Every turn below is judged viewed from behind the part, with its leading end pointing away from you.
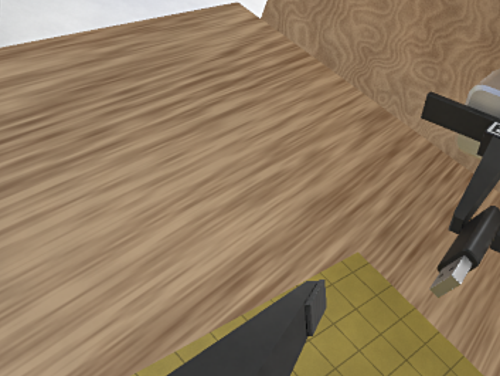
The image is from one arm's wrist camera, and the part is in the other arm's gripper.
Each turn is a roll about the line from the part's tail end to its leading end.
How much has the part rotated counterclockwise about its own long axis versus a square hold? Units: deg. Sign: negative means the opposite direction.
+29

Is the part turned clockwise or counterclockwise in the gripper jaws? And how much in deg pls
29° counterclockwise
